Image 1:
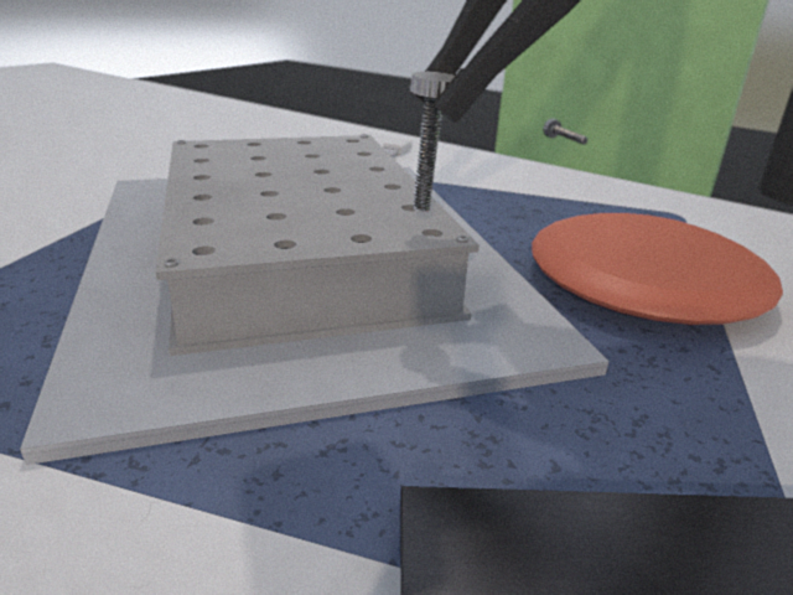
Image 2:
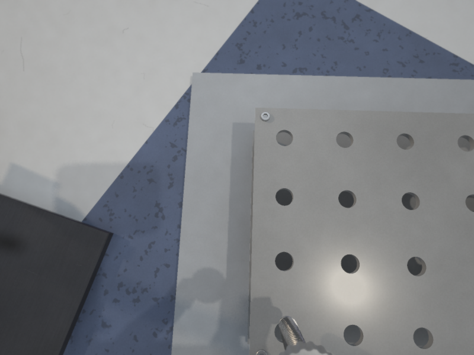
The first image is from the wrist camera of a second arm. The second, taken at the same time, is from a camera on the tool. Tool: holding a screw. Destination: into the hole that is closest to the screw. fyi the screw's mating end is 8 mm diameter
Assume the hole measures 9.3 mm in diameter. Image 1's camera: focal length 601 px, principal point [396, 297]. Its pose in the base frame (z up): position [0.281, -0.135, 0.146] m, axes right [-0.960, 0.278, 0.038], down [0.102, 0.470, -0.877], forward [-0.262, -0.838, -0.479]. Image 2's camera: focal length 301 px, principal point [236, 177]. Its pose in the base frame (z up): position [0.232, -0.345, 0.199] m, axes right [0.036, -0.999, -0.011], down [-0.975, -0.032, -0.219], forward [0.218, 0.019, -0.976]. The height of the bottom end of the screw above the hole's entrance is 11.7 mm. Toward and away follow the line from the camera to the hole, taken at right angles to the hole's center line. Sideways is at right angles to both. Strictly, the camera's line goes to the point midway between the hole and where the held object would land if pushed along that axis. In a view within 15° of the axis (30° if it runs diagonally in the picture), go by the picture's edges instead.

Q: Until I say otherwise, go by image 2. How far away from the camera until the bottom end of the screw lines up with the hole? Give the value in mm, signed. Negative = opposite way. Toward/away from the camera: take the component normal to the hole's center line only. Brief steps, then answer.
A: Image 2: tip at [287, 325], hole at [284, 332]
Image 1: tip at [421, 209], hole at [432, 233]
Let g be the gap along the axis, d the offset away from image 2's camera, and s the offset to the right in image 2
s ≈ 2.9 mm
In image 2 it looks -1.9 mm out along the axis: 0.28 g + 0.96 d - 0.03 s = -1.9
In image 1 it looks 10.0 mm out along the axis: 0.92 g + 0.3 d + 0.24 s = 10.0
Solving: g = 11.9 mm, d = -5.3 mm
Answer: 5.3
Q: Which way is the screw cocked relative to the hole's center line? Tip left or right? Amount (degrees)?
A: right, 3°
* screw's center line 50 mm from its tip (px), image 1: [435, 89]
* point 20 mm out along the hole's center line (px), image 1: [435, 189]
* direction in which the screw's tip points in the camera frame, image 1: [-0.09, 0.86, 0.50]
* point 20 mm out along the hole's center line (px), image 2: [291, 346]
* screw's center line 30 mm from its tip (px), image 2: [297, 351]
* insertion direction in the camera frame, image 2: [0.01, 0.22, 0.98]
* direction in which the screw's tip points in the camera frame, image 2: [0.05, 0.18, 0.98]
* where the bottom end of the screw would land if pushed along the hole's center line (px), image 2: [283, 318]
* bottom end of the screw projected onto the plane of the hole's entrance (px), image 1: [419, 234]
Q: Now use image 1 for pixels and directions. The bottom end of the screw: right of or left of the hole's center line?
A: left
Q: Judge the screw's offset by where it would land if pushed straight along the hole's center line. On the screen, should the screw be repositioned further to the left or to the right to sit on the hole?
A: It should be repositioned further to the right.
